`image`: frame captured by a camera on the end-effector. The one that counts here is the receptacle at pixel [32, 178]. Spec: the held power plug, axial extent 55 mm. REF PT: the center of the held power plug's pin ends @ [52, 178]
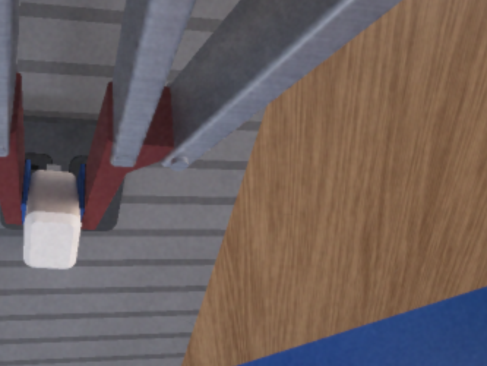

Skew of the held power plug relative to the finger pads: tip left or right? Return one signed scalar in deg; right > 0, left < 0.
0
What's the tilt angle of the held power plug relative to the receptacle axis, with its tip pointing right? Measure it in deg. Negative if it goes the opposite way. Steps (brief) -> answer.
Tip at [52, 178]
50 mm back along its center line: [51, 238]
If it were straight, that would be at [66, 221]
The difference has a component of 18.6 px left
At about 2.82 px/mm, that's 18.6 / 2.82 = 6.6 mm
Its back end leans asin(6.6 / 50) = 8° that way, so its tip points right
Answer: 8
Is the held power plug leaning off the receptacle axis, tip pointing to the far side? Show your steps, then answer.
Tip at [52, 178]
50 mm back along its center line: [51, 238]
If it were straight, that would be at [66, 221]
The difference has a component of 13.4 px to the far side
At about 2.55 px/mm, that's 13.4 / 2.55 = 5.3 mm
Its back end leans asin(5.3 / 50) = 6° that way, so its tip points to the near side
Answer: No
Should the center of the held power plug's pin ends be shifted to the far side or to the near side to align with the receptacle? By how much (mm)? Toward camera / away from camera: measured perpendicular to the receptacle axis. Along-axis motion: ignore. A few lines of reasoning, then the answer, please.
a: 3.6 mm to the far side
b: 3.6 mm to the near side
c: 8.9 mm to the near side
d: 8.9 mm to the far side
Tip at [52, 178], receptacle at [32, 178]
Gap along the axis ≈ 37.3 mm
Pushed straight in, it lands at [46, 159]
Its miss has a component of 15.5 px to the near side
Scale that way ≈ 1.75 px/mm
Offset = 15.5 / 1.75 = 8.9 mm
Answer: d
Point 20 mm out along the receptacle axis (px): [34, 189]
